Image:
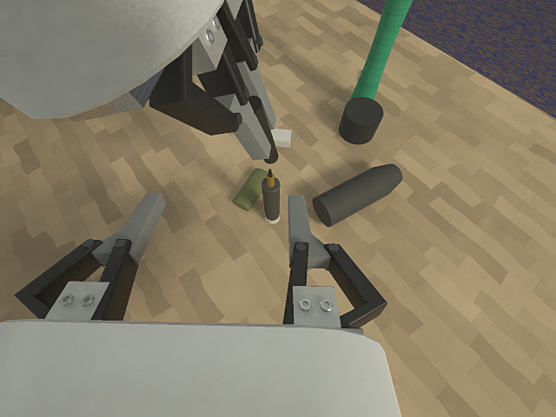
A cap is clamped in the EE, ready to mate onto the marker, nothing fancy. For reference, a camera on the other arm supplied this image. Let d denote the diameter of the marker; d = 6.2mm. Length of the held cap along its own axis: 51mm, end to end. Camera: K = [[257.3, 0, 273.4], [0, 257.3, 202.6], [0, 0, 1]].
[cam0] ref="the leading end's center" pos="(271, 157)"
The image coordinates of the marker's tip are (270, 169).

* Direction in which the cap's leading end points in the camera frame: [0.18, 0.34, 0.92]
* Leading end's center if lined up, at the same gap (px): (269, 161)
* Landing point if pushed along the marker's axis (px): (271, 165)
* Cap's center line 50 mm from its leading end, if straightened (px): (268, 96)
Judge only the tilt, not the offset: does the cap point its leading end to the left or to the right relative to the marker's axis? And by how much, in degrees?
Right, 9.7 deg
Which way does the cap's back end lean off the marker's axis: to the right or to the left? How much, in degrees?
Left, 9.7 deg
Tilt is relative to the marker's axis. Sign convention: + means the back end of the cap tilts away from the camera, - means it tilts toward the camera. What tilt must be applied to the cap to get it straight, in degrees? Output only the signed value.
+5.1
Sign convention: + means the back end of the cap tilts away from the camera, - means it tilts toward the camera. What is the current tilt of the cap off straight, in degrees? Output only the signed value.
-5.1
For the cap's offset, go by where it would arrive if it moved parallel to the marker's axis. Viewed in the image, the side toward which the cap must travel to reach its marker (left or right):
Left
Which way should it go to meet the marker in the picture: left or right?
Left
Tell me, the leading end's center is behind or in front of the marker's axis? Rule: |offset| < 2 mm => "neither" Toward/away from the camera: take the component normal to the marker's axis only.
Behind
